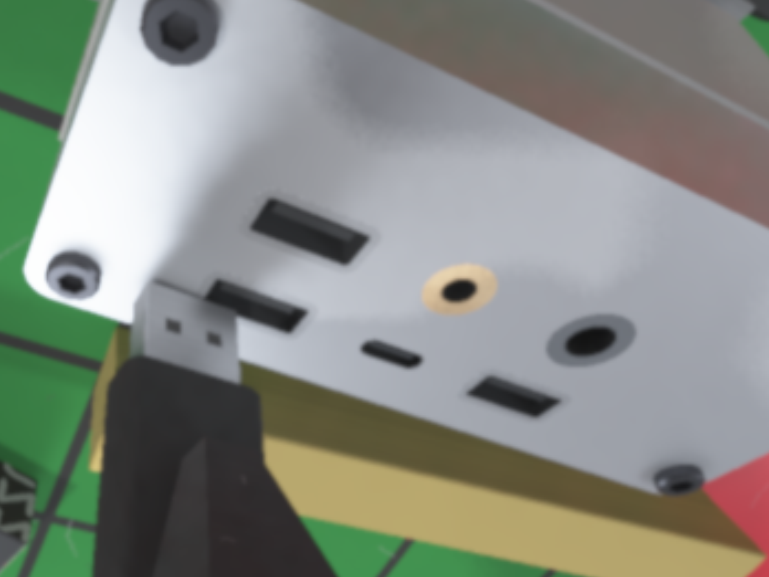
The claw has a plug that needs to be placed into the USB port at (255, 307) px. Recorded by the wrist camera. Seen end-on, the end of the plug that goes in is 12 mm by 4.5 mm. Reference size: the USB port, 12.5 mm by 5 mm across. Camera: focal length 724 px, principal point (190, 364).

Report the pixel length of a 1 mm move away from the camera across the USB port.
5.7
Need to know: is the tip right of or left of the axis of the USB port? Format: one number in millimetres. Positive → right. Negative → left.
-8.4
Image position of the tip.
(185, 306)
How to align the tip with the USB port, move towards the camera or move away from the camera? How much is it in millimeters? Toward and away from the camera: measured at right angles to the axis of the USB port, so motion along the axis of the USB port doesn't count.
Away, 0.2 mm
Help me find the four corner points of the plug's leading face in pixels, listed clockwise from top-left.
(147, 279), (237, 310), (219, 331), (132, 302)
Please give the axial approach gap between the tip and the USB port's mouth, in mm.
0.6 mm
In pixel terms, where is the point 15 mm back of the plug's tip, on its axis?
(184, 411)
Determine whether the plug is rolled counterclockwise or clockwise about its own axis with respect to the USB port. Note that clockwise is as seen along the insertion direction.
Clockwise
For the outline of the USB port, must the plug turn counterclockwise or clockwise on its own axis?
Counterclockwise
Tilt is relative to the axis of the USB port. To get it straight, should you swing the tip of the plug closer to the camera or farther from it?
farther
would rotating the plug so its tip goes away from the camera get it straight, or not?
yes
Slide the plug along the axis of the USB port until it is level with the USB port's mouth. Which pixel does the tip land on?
(185, 302)
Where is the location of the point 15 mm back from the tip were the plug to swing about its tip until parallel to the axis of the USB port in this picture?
(175, 407)
